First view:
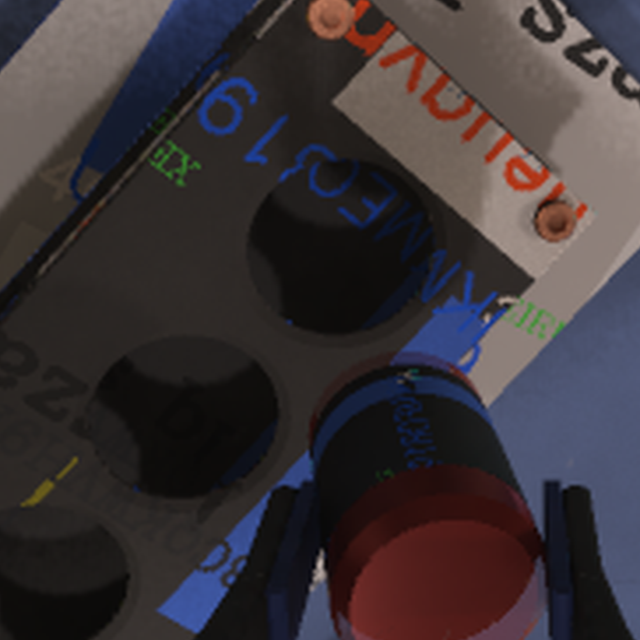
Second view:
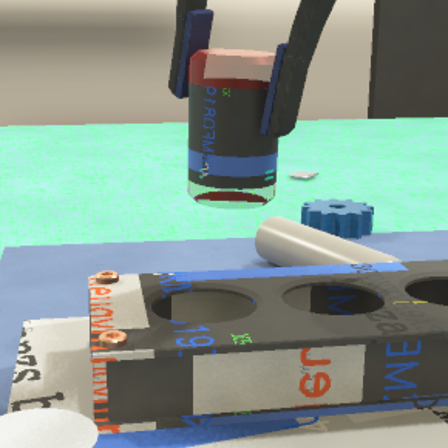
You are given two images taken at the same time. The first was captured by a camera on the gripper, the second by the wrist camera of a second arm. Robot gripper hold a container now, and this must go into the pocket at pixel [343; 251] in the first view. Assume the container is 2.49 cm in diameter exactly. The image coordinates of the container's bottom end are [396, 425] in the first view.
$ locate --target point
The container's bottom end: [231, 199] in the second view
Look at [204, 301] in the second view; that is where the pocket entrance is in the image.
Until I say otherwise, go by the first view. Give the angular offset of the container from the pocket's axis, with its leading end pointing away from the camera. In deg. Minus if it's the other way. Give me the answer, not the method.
1
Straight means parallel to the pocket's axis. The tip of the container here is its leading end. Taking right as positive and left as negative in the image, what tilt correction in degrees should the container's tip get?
-2°
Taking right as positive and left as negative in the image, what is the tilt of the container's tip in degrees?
2°
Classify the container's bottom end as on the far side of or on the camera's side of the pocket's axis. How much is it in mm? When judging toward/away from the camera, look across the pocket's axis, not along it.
far side, 18 mm
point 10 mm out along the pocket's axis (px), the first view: [352, 275]
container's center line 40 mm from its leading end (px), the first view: [445, 601]
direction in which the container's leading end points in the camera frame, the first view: [-0.21, -0.34, 0.92]
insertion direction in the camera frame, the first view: [-0.25, -0.34, 0.90]
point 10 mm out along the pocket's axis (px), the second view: [203, 266]
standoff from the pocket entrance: 25 mm
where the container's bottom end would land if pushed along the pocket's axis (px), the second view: [230, 283]
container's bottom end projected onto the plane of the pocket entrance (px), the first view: [369, 351]
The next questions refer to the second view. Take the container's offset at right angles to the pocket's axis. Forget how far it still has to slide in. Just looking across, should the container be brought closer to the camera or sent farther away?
closer
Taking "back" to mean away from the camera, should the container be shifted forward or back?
forward
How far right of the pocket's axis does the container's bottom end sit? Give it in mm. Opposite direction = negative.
8
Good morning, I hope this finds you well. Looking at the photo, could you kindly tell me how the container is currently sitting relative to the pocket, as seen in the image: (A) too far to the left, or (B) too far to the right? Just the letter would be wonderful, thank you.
B
